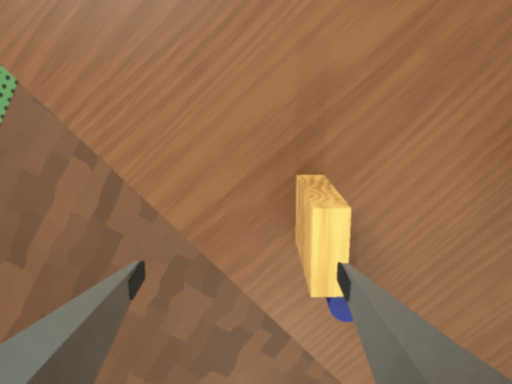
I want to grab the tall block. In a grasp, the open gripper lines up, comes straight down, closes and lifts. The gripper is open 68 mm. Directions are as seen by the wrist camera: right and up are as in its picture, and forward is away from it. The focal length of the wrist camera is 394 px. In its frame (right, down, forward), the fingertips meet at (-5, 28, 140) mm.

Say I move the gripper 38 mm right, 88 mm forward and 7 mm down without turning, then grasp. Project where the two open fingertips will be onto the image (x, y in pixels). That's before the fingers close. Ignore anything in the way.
(253, 252) and (370, 253)

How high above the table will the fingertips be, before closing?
22 mm

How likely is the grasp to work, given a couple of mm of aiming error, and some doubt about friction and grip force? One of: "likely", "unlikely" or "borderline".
likely

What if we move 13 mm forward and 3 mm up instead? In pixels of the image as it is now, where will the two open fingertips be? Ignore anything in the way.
(153, 255) and (328, 256)

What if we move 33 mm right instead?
(238, 269) and (429, 270)

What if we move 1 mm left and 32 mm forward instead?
(163, 254) and (319, 256)

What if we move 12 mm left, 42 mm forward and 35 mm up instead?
(144, 176) and (291, 177)

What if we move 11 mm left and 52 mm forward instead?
(153, 248) and (292, 249)

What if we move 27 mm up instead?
(145, 192) and (336, 194)

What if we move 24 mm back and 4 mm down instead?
(122, 296) and (353, 298)
